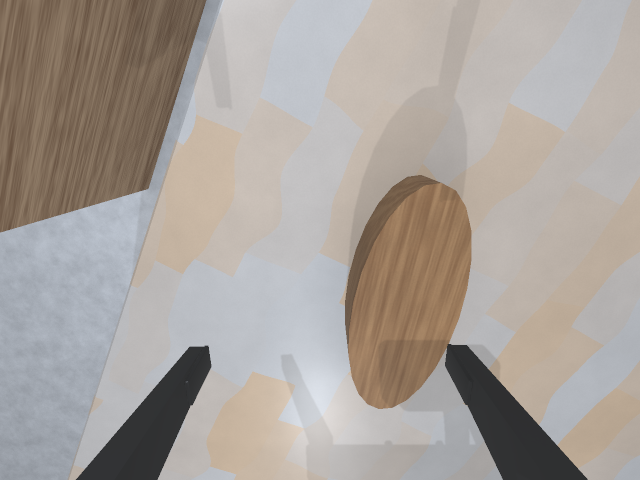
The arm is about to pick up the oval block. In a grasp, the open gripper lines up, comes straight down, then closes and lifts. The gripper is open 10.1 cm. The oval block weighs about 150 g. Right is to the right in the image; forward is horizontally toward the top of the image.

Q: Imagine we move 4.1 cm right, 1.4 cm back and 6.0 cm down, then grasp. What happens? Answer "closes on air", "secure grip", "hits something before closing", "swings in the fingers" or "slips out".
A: secure grip

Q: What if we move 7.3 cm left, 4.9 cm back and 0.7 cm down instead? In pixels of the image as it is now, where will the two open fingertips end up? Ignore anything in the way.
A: [80, 426] and [280, 426]

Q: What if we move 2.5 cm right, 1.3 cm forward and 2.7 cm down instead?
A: [275, 298] and [480, 296]
